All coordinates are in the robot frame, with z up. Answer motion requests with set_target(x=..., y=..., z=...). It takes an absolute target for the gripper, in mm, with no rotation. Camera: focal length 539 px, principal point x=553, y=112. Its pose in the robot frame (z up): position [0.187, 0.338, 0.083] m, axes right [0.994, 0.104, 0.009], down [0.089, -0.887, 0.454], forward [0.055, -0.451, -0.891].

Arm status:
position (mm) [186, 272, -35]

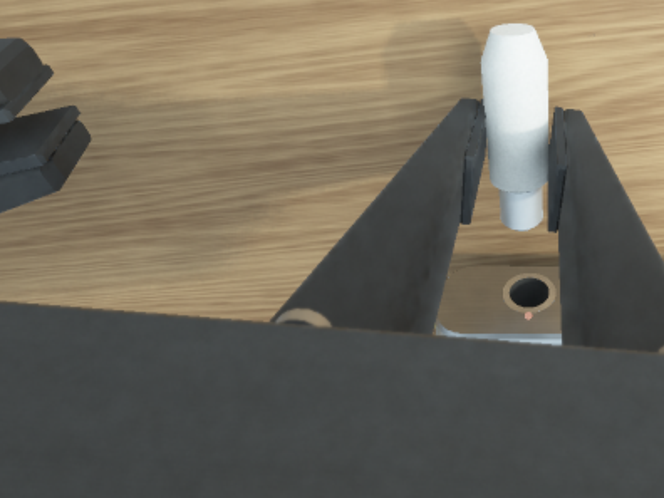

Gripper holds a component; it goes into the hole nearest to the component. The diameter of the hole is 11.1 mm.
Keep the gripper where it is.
set_target(x=186, y=272, z=-35)
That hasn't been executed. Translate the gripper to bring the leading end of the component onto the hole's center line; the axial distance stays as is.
set_target(x=188, y=272, z=-34)
